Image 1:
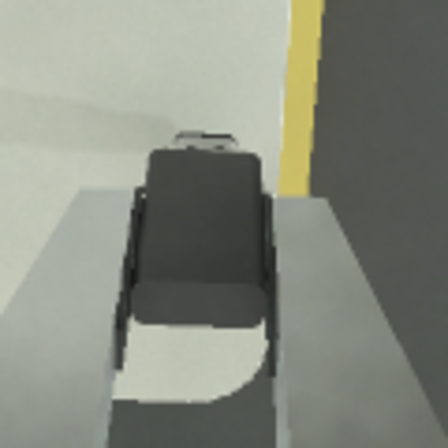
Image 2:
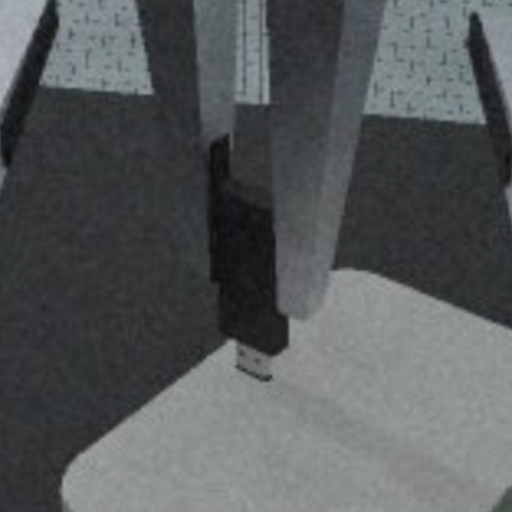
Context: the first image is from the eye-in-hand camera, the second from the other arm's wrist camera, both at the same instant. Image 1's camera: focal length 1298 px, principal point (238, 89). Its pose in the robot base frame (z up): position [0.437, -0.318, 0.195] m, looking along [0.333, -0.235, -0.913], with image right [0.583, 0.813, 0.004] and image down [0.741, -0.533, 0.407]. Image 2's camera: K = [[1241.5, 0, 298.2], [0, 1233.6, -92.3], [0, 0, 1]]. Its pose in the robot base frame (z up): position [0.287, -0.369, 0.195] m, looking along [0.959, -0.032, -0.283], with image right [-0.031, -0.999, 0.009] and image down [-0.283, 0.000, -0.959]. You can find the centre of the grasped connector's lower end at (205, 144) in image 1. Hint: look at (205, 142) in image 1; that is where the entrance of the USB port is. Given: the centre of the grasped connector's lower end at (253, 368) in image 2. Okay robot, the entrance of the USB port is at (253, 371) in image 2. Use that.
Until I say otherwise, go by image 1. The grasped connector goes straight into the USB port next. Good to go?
Yes. It's lined up and straight, so guide it straight in.
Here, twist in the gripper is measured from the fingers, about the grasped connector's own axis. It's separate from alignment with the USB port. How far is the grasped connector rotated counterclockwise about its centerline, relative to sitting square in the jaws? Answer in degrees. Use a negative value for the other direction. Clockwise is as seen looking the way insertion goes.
0
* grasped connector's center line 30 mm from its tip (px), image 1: (200, 259)
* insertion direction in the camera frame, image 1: [0.00, -0.41, 0.91]
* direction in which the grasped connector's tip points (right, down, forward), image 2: [-0.01, 0.96, 0.28]
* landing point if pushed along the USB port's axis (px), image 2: (253, 371)
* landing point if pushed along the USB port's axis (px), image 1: (205, 142)
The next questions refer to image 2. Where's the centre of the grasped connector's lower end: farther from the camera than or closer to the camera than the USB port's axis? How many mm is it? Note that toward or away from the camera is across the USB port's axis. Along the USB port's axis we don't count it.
0 mm
